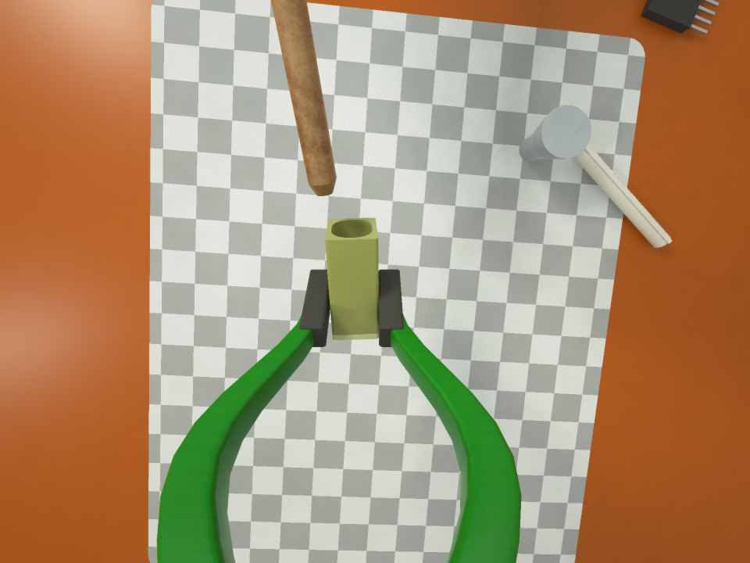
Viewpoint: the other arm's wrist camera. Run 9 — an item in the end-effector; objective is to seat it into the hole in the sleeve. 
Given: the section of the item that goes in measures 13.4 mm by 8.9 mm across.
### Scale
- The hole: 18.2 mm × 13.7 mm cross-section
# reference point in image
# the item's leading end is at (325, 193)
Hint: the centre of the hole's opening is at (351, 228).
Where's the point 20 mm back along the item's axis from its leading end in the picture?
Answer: (313, 128)
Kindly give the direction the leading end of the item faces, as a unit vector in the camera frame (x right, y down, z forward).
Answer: [0.13, 0.89, 0.44]
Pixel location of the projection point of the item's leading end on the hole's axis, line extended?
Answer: (350, 194)
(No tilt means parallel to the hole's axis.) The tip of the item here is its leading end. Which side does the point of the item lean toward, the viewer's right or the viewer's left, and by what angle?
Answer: The viewer's right, 7°
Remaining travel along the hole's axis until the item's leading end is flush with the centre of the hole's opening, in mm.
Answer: 11.4 mm
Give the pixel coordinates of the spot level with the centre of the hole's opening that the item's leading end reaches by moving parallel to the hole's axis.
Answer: (327, 226)
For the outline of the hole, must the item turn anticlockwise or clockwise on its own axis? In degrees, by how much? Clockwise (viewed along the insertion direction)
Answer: 0 degrees
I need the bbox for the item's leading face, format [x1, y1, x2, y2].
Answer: [316, 189, 333, 196]
